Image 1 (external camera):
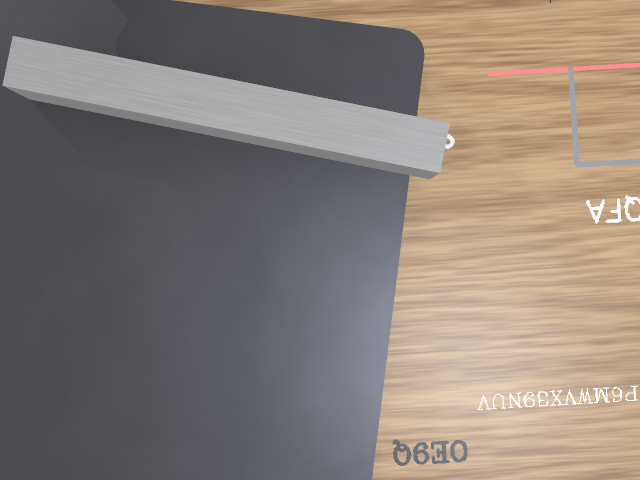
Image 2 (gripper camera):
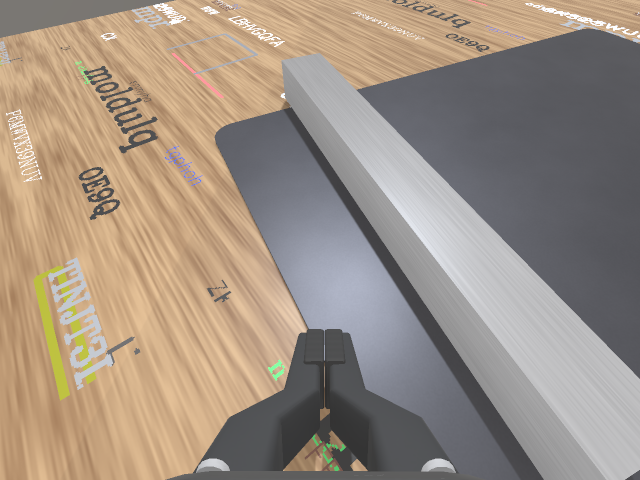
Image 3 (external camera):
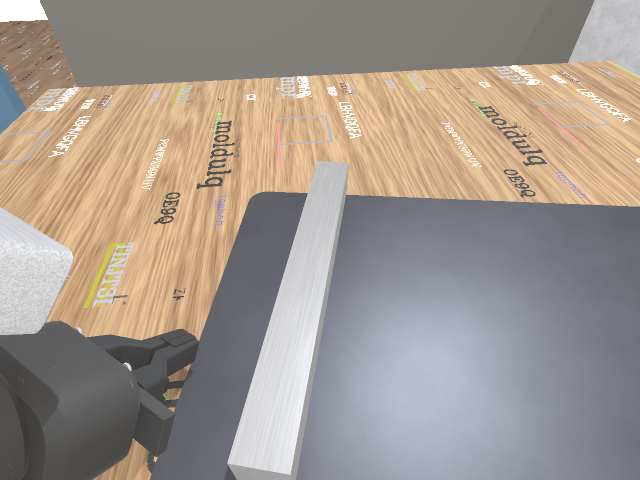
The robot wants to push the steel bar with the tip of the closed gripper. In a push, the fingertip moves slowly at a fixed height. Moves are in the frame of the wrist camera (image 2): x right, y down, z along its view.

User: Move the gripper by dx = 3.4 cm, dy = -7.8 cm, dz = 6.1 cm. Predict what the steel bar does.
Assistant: It slides along with almost no turn.
